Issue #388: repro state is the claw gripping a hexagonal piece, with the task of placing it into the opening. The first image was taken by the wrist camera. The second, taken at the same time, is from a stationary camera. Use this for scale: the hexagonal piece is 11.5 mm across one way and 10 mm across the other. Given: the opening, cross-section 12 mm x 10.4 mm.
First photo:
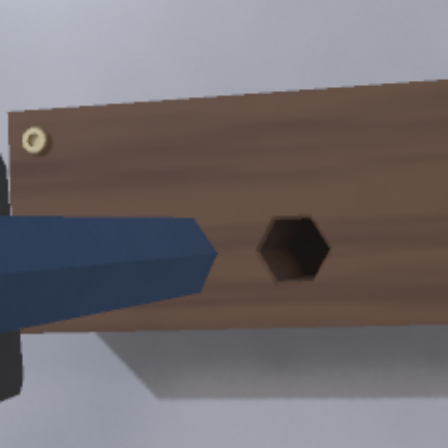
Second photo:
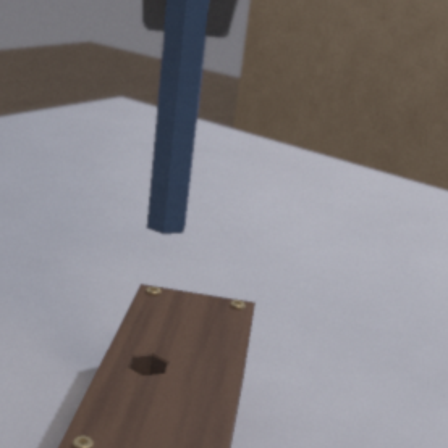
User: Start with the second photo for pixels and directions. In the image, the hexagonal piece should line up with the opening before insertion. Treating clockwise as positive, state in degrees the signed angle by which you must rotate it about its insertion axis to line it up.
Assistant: +3°
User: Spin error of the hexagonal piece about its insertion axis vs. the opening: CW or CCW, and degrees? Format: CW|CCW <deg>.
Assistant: CCW 3
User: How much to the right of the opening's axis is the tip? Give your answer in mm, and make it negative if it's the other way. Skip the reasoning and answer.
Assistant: 1
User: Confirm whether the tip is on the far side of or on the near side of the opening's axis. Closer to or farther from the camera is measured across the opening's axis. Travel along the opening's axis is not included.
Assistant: Far side
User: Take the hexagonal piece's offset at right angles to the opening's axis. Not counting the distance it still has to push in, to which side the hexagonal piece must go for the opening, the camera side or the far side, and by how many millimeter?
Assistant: To the camera side, 7 mm.
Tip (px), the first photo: [176, 257]
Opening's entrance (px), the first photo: [293, 250]
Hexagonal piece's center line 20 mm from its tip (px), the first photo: [120, 262]
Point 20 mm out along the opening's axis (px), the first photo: [263, 253]
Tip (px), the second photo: [166, 226]
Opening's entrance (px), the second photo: [147, 364]
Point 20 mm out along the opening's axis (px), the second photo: [153, 301]
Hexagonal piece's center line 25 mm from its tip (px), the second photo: [175, 137]
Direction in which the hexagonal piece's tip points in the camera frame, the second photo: [-0.08, 0.91, 0.41]
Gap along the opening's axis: 39 mm
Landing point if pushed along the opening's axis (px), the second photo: [153, 352]
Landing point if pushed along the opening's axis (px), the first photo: [253, 249]
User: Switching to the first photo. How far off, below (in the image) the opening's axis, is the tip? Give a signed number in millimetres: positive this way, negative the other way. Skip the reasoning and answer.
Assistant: 0
